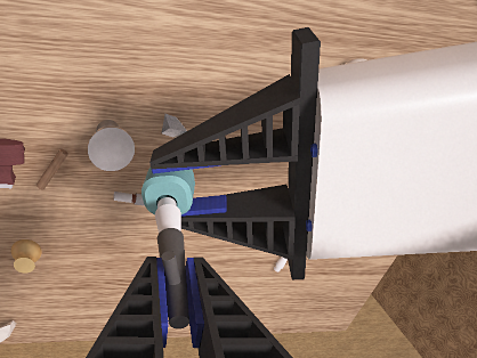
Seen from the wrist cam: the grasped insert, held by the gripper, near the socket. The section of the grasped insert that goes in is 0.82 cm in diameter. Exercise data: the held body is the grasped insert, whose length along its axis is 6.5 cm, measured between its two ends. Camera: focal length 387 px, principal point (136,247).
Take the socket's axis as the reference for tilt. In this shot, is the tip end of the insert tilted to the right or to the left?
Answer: It's tilted to the left.
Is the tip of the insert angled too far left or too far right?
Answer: Too far left
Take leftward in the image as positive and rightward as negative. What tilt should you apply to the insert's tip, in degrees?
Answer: -11°
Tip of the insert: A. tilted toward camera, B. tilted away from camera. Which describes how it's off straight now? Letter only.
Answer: B
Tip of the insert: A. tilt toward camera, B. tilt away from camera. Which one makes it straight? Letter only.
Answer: A
